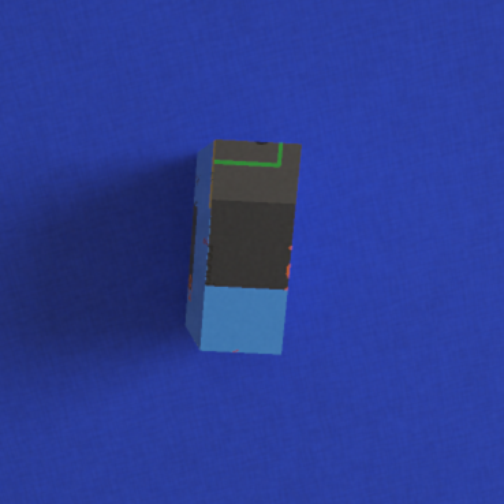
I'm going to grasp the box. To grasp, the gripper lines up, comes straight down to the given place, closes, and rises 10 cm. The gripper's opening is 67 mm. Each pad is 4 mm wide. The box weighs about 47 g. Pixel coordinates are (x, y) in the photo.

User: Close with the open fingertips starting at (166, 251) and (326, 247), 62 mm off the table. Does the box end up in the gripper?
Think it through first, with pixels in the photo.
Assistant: Way in: clear.
Between the pads: nothing. They close 2 mm short of it.
Answer: No
